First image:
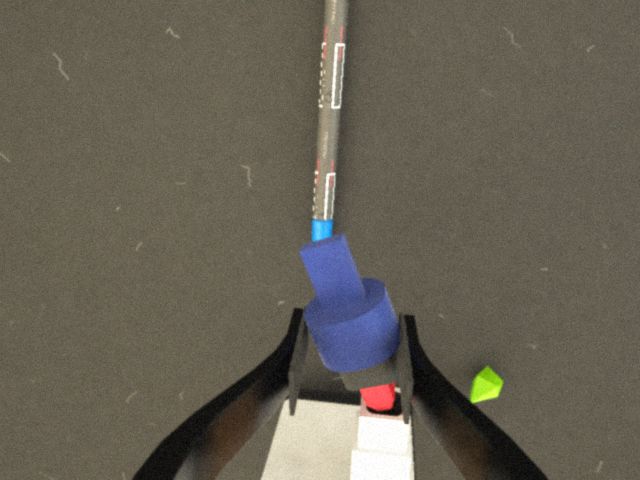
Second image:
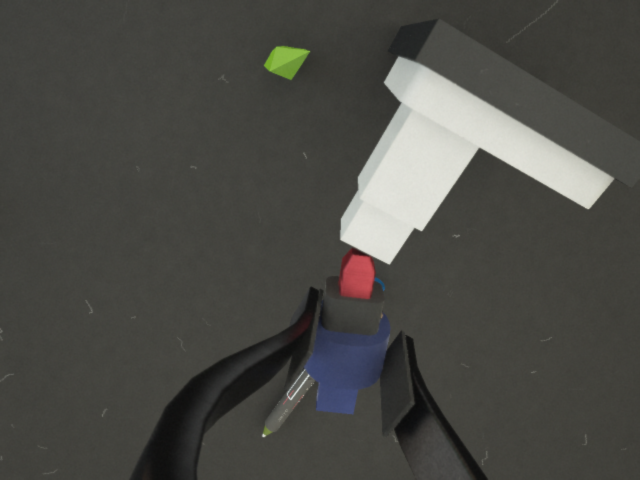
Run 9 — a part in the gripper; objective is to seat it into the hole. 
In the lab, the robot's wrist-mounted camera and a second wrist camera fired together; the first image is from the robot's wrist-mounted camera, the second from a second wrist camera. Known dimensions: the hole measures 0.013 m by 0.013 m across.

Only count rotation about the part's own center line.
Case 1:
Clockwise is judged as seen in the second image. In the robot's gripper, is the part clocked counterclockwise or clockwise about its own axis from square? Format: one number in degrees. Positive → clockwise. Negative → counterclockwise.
-5

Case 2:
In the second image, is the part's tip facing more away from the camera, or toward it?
toward

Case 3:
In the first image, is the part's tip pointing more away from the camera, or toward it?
away
